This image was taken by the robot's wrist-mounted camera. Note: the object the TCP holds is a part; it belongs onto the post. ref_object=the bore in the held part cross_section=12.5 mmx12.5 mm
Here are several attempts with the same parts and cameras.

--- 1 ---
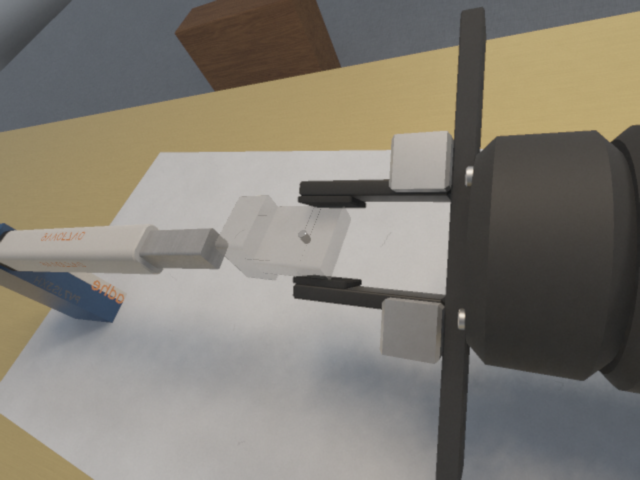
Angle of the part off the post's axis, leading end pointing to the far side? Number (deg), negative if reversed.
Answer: +5.3
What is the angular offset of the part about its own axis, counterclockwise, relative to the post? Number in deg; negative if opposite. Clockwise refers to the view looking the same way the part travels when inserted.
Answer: -1.8
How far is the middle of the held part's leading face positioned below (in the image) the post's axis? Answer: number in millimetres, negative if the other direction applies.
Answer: -4.0
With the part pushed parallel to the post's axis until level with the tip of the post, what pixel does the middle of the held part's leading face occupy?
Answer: (222, 237)
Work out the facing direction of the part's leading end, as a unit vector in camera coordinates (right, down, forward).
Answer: [-0.86, -0.04, 0.51]
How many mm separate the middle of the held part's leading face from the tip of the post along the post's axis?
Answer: 10.1 mm

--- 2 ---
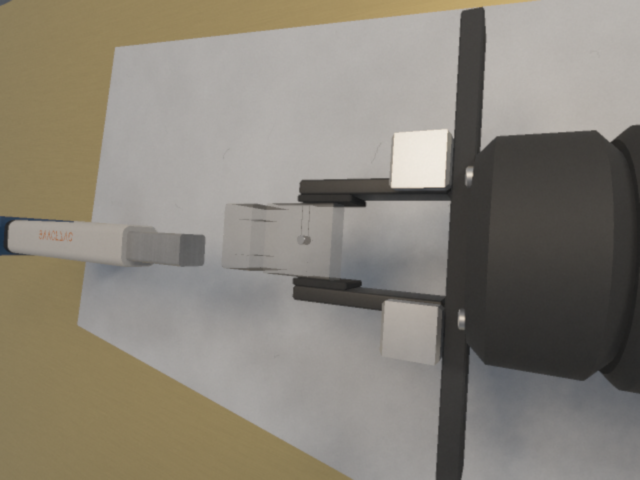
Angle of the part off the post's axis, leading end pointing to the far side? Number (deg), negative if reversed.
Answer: 0.0
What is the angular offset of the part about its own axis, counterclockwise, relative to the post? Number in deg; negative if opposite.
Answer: -0.9
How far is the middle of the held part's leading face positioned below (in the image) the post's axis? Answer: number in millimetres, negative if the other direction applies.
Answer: -6.0
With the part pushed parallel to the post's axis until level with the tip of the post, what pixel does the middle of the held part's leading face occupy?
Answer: (212, 235)
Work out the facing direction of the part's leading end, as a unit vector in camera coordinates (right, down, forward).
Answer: [-0.86, -0.04, 0.51]
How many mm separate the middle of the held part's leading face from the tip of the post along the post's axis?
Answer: 16.4 mm

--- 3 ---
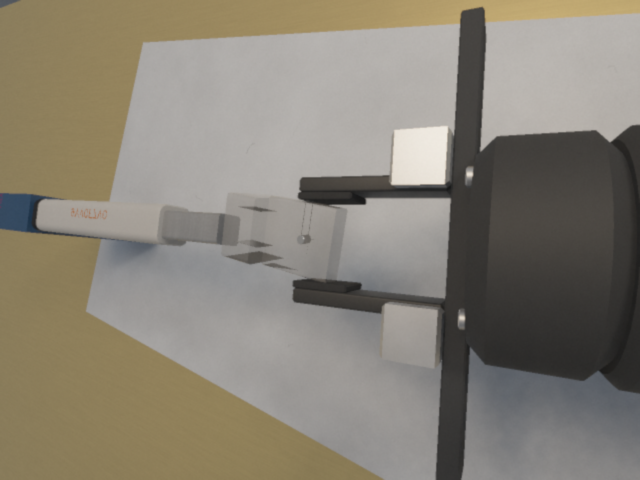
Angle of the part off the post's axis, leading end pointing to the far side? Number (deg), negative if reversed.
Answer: +0.3
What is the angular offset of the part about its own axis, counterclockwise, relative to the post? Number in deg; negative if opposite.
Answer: +9.0
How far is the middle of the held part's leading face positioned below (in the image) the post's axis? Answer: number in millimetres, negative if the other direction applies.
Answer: -2.9
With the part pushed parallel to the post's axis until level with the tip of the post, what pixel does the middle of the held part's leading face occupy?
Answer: (224, 222)
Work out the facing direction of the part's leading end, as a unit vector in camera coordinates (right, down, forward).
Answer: [-0.84, -0.21, 0.49]
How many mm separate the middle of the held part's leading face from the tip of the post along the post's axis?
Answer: 10.5 mm

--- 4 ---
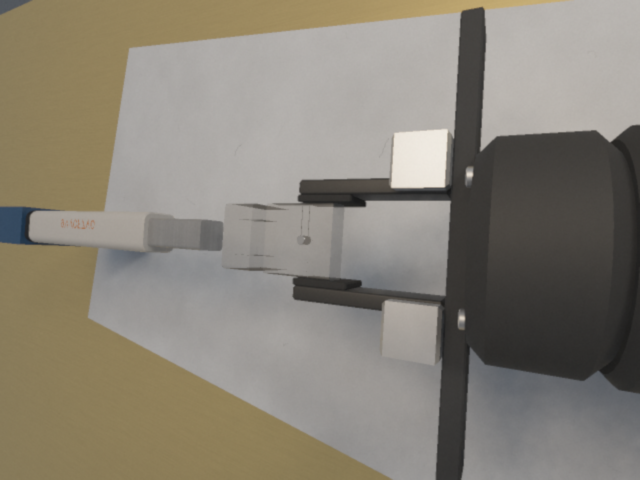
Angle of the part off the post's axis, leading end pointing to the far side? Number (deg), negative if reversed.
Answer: 0.0
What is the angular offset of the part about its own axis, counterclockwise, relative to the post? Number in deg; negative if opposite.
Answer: 0.0
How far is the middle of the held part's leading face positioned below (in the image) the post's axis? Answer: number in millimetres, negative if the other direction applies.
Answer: 0.0
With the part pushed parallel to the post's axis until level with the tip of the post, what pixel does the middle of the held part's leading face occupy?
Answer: (211, 235)
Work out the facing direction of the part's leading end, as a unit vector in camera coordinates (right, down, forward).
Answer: [-0.86, -0.04, 0.51]
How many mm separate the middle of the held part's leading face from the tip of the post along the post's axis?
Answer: 16.6 mm

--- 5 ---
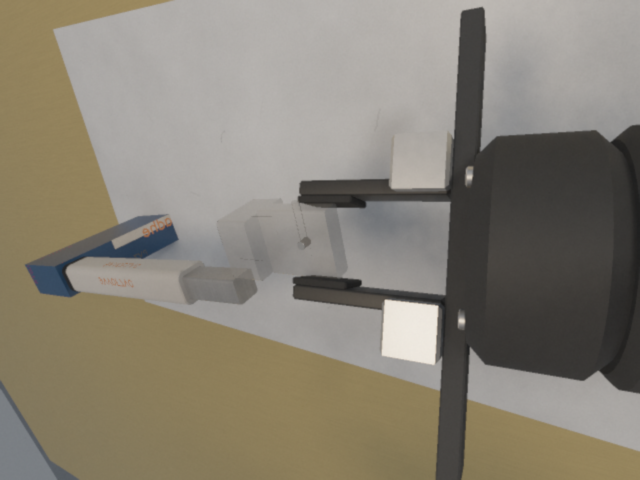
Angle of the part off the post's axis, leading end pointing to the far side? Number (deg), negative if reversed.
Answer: -1.5
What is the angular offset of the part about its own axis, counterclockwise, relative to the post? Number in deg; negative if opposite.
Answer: +2.3
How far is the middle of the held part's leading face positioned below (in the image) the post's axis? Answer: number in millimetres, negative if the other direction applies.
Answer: -19.0
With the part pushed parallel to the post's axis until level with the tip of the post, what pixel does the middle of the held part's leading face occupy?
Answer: (218, 237)
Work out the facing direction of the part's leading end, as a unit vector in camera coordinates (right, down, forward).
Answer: [-0.86, -0.04, 0.51]
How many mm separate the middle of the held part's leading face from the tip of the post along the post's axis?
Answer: 13.3 mm

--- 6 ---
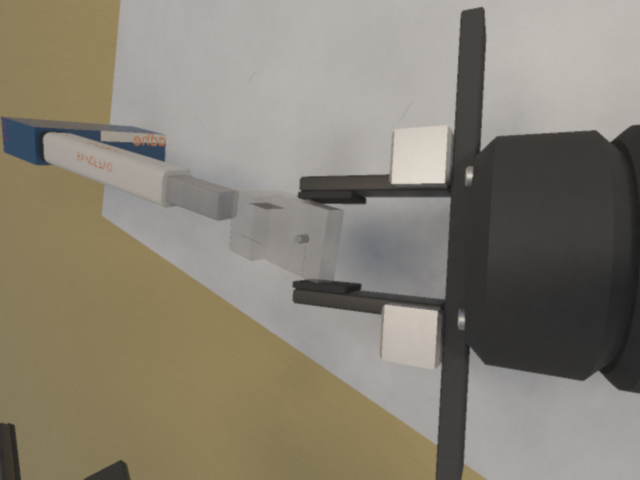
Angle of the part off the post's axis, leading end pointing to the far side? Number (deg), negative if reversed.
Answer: +13.3
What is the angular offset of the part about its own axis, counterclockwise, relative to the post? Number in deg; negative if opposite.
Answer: -1.3
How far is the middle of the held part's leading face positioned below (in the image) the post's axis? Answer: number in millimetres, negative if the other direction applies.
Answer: +1.4
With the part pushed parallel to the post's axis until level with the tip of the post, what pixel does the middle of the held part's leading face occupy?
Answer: (219, 206)
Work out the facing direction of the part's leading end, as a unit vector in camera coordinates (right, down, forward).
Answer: [-0.71, -0.27, 0.65]
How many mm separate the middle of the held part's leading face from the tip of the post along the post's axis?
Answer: 19.2 mm

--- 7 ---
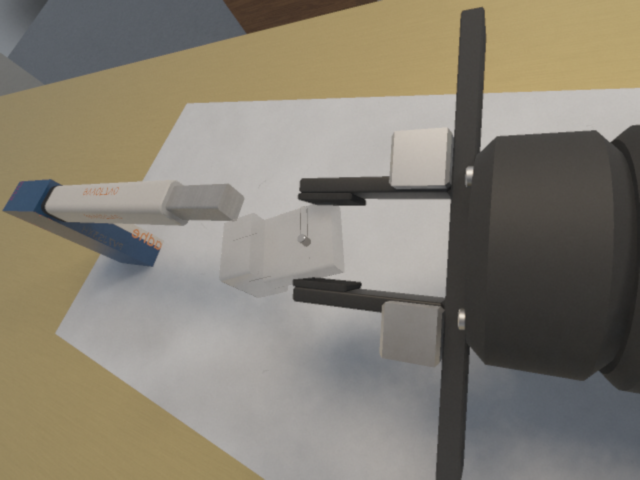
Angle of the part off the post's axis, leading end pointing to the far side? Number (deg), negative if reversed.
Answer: -5.3
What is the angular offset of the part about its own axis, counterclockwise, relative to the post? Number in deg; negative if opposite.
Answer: +1.9
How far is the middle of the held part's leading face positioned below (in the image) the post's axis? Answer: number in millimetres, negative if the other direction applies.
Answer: +21.9
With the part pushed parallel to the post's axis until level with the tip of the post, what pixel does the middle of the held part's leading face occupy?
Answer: (211, 258)
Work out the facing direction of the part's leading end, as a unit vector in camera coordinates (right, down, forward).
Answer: [-0.88, 0.24, 0.41]
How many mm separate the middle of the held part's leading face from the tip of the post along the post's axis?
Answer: 15.4 mm

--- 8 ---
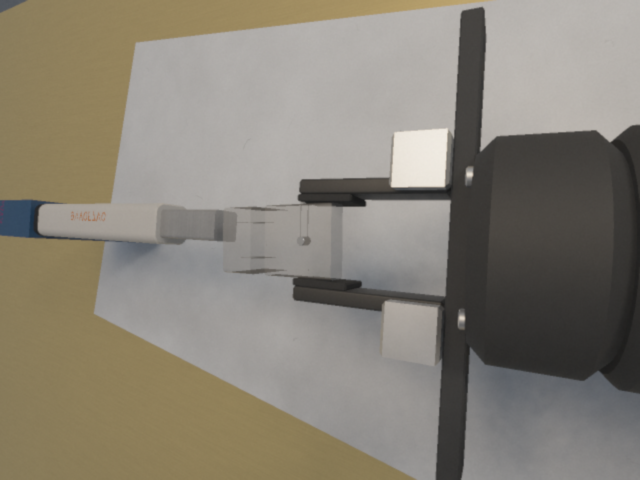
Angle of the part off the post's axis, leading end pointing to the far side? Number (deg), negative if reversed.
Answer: +0.2
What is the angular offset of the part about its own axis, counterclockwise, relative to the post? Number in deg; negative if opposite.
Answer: +2.8
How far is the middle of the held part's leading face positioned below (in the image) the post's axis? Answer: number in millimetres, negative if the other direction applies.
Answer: +4.7
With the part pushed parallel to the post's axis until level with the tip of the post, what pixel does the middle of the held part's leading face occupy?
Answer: (222, 238)
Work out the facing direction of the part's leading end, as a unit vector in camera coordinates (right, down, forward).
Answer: [-0.86, -0.01, 0.51]
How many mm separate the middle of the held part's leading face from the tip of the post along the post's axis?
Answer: 11.1 mm
